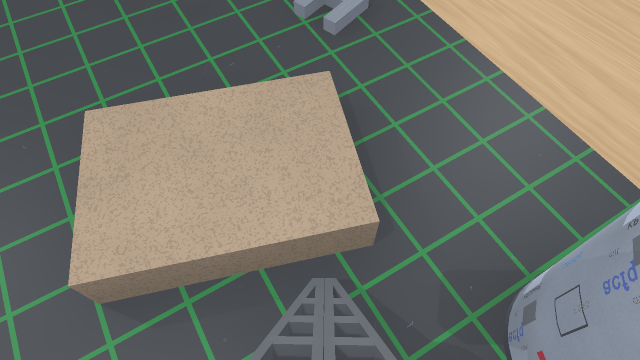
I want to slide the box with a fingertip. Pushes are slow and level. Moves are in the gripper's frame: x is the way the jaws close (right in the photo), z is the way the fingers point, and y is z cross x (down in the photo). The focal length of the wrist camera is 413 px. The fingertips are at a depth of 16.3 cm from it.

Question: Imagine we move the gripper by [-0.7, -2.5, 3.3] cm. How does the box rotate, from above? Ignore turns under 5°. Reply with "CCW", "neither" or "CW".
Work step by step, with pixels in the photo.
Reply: The push goes from [324, 288] to [308, 196].
In the photo, it goes mostly up.
The center of mass is at [225, 176].
The push's line passes right of the center of mass.
Pushing up, right of the center of mass, turns it counterclockwise.
Answer: CCW

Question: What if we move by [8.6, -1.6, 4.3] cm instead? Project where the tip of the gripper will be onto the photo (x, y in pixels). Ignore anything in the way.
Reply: [506, 206]
